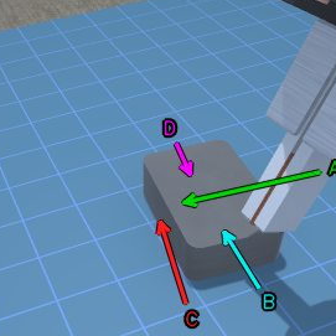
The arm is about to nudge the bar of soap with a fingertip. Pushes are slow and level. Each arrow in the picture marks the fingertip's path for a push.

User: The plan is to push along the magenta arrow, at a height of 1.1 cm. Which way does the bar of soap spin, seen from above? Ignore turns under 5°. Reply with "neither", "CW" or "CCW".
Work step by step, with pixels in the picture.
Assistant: The push goes from (176, 144) to (190, 173).
In the picture, it goes mostly down.
The center of mass is at (207, 205).
The push's line passes through the center of mass.
Pushing down, through the center of mass, slides it with almost no turn.
Answer: neither
